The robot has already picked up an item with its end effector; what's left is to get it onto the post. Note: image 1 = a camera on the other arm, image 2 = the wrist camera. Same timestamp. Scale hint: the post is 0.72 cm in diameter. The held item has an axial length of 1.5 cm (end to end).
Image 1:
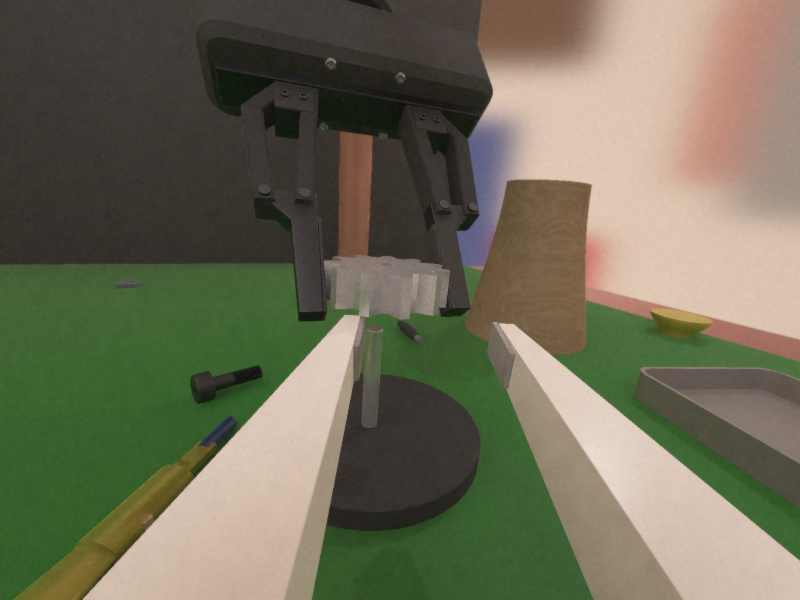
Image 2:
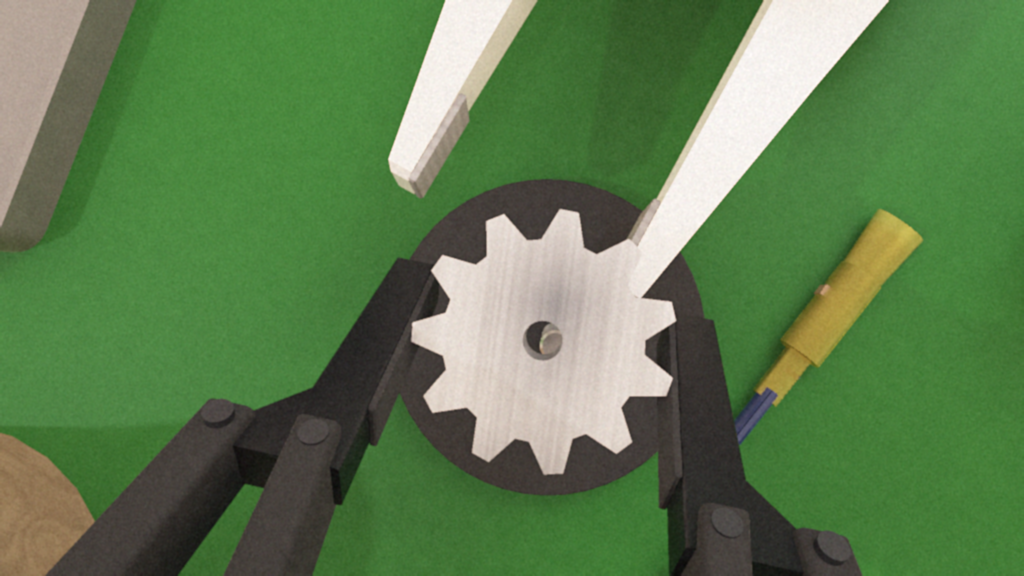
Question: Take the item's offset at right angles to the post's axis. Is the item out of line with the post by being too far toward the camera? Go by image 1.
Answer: Yes

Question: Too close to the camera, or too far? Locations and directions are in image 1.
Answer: Too close.

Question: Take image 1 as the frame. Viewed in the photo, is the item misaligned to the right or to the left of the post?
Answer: Right
